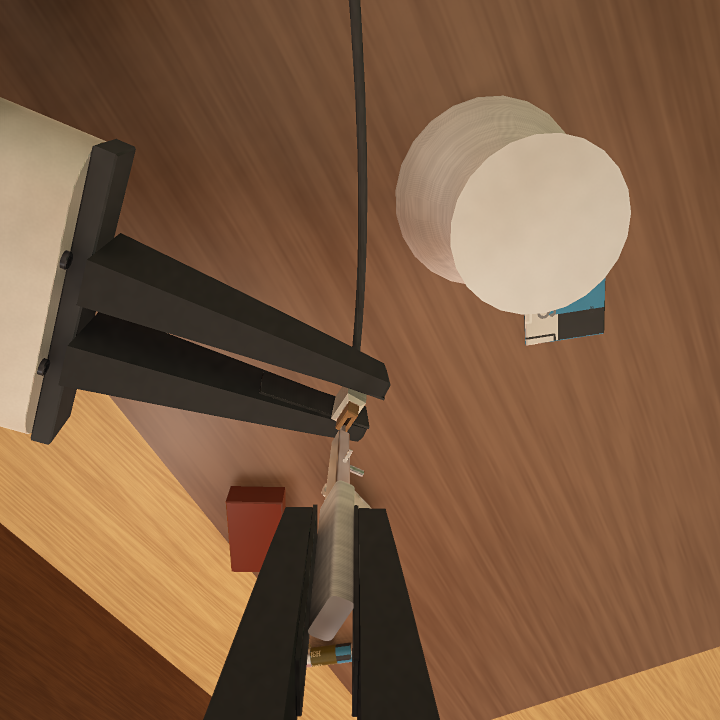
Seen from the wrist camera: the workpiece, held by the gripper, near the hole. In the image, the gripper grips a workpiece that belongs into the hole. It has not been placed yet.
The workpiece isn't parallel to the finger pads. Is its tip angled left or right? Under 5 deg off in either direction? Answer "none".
none
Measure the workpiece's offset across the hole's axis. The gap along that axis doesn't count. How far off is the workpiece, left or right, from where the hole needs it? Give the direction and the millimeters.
1.3 mm left
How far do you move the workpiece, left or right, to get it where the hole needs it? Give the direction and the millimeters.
1.3 mm right
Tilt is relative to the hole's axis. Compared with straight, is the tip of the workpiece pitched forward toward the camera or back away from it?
The tip is pitched back away from the camera.
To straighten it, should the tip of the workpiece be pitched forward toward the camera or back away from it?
The tip should be pitched forward toward the camera.
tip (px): x=340, y=429
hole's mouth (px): x=346, y=422
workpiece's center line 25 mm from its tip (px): x=338, y=478
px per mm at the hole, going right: 3.3
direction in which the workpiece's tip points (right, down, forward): [-0.01, -0.37, 0.93]
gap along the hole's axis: 4.5 mm
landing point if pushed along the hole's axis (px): x=342, y=422
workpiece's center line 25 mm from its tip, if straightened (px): x=332, y=480
